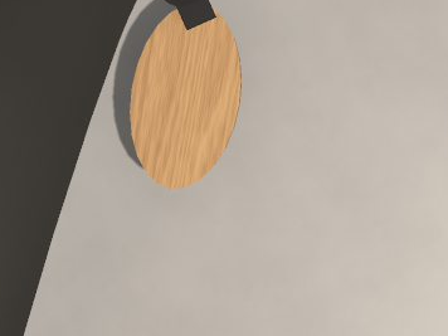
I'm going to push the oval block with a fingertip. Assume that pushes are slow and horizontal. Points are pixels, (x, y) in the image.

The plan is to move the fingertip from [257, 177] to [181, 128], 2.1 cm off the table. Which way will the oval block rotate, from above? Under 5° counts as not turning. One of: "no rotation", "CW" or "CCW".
CW
